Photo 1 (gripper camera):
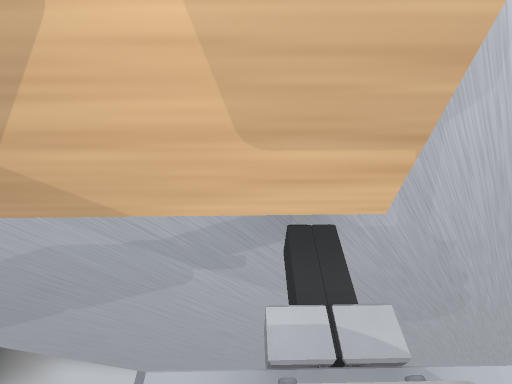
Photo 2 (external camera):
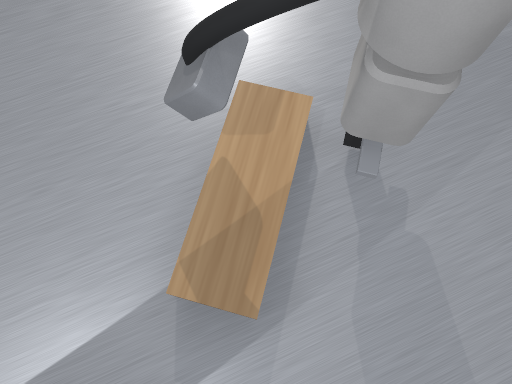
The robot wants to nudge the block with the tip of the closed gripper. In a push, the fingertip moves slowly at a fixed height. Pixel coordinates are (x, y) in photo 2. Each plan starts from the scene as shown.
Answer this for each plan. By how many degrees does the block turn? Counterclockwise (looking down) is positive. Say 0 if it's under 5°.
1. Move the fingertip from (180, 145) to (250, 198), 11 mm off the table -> 0
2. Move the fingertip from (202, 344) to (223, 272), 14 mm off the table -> 0
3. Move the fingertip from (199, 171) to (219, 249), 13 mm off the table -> 15
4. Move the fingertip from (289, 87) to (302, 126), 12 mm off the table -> -9
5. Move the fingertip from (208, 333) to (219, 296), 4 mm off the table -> 0
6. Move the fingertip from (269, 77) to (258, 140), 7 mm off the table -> 0
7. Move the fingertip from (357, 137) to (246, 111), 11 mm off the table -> 32
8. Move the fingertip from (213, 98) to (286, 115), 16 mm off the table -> -27
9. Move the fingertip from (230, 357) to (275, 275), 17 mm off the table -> 11
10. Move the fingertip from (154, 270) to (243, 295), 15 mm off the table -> 29
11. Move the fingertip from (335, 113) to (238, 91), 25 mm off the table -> 34
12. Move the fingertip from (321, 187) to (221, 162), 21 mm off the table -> 31
